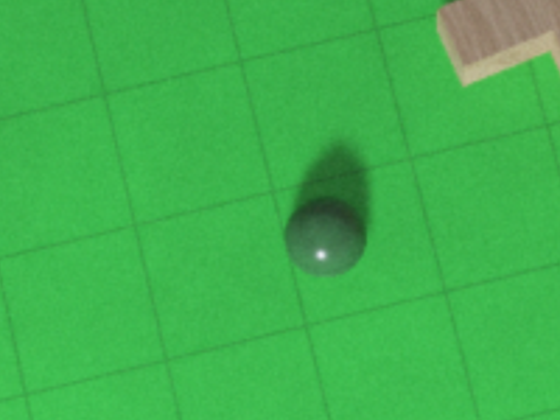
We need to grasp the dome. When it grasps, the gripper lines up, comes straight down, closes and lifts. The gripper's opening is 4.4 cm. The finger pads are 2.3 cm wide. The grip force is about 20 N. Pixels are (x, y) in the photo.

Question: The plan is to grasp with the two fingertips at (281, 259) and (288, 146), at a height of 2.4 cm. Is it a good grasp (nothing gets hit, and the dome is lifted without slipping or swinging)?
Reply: No
